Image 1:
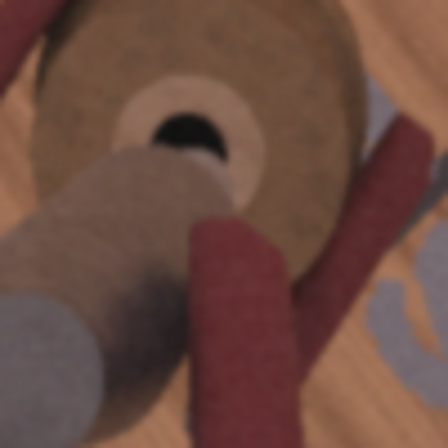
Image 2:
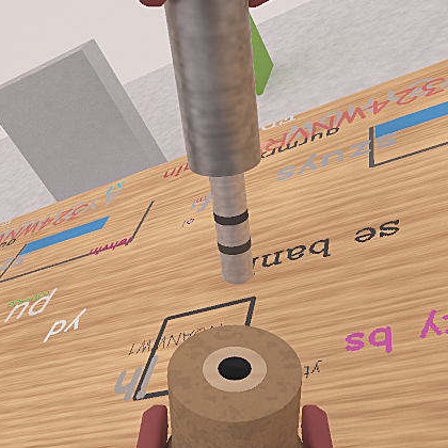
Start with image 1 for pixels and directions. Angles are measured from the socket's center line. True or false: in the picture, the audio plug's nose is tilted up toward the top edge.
False
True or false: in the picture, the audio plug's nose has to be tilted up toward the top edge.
True
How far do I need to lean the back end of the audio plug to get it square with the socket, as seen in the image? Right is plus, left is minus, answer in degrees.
5°
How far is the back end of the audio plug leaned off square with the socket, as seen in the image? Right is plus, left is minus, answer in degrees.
-5°
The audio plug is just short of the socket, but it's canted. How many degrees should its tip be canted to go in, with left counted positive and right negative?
+5°
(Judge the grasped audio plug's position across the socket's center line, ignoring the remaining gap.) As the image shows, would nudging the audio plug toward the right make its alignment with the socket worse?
Yes
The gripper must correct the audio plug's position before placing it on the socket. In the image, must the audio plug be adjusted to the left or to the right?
To the left
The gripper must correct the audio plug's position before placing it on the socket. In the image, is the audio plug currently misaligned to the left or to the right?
To the right
